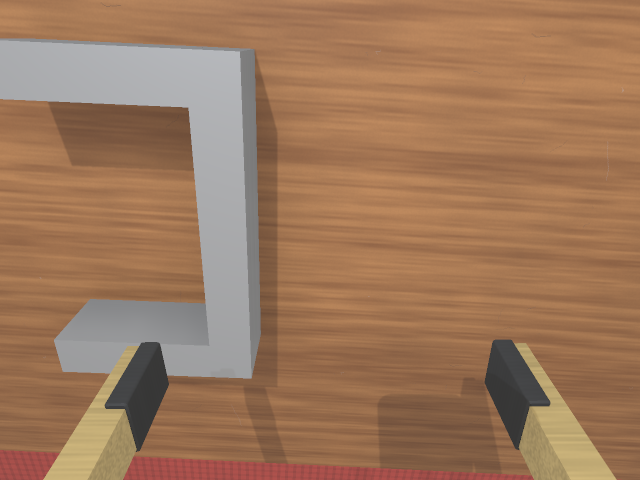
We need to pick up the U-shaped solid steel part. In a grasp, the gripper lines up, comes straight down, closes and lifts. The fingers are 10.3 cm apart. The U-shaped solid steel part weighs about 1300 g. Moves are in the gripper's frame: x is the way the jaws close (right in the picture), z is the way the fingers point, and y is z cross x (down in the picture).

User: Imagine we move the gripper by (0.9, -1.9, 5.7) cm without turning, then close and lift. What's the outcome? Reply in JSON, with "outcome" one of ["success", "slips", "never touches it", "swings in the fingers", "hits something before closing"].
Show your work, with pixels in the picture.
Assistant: Open fingertips: (224, 234) and (469, 232)
Their height above the table: 2.1 cm
Way in: a finger hits the U-shaped solid steel part at (214, 227).
Answer: {"outcome": "hits something before closing"}
